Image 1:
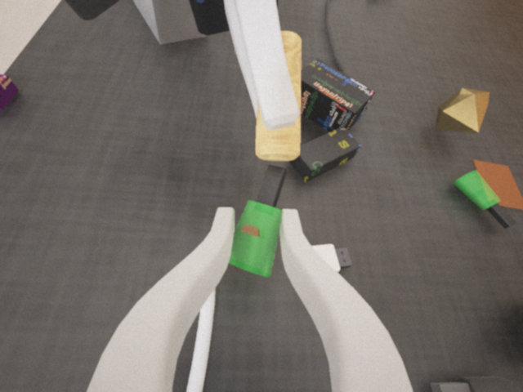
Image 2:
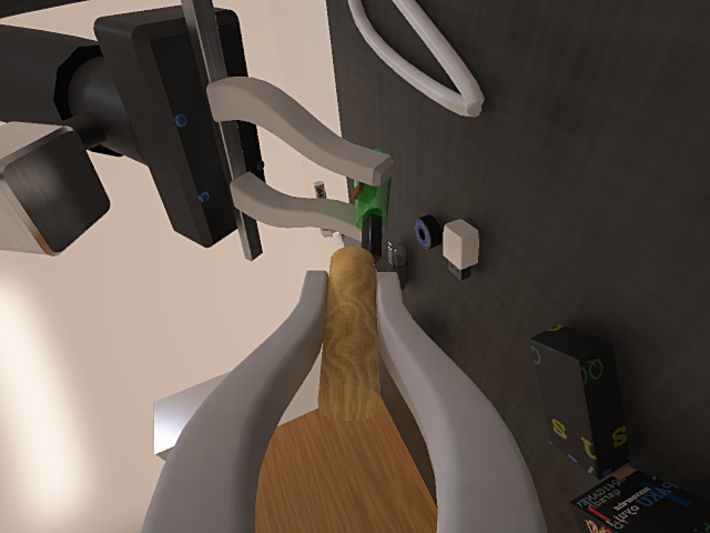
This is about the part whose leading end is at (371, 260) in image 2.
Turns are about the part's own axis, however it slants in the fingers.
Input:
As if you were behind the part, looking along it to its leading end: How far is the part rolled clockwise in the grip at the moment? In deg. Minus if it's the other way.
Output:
-24

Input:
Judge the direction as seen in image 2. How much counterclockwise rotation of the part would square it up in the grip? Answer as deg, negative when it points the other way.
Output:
24

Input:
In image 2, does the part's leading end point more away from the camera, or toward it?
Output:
toward

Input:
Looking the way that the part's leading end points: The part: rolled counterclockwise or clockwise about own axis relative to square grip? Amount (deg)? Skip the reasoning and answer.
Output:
24° counterclockwise

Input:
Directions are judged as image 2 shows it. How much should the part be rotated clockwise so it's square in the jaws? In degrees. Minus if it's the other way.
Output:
-24
